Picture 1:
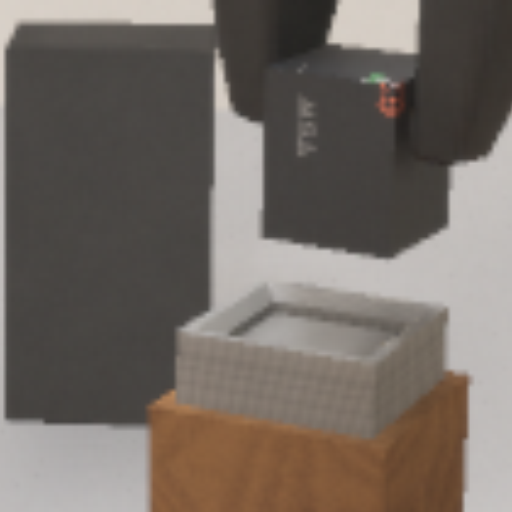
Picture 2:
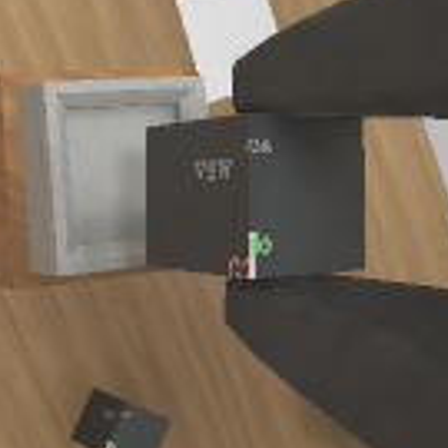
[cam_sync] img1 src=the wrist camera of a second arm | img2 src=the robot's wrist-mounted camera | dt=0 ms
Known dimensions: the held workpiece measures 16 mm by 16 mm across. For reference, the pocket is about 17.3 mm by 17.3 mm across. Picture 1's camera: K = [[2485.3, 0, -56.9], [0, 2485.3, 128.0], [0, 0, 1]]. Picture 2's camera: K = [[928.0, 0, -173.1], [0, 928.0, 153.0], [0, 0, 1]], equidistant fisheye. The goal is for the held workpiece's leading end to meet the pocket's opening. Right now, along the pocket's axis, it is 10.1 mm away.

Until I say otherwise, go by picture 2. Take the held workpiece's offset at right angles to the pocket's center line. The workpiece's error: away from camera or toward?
Away from the camera.

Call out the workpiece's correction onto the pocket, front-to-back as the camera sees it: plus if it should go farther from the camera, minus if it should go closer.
-3.6 mm

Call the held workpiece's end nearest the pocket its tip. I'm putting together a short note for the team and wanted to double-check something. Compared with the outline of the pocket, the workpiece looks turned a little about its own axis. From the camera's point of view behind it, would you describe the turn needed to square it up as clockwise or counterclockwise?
Counterclockwise

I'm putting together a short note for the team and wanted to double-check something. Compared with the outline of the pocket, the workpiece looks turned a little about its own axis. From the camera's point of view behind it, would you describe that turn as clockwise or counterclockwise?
Clockwise

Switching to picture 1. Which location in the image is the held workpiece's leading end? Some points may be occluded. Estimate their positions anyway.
[355, 232]

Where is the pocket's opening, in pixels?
[314, 318]

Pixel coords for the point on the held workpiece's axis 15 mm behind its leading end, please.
[359, 106]

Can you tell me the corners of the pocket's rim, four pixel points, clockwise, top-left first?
[215, 327], [274, 288], [411, 309], [357, 351]

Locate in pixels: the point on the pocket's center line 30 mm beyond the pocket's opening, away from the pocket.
[322, 66]

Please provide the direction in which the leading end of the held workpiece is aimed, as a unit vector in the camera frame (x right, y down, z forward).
[0.01, 0.97, 0.24]

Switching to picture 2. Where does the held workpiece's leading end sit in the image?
[203, 195]

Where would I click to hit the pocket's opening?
[135, 172]

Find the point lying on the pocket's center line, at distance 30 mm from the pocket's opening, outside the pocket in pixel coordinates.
[282, 163]

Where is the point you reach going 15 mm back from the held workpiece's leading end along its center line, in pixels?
[279, 195]

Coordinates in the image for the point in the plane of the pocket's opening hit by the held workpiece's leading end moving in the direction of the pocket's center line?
[160, 196]

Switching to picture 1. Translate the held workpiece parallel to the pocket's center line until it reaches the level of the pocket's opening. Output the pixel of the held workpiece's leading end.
[352, 315]
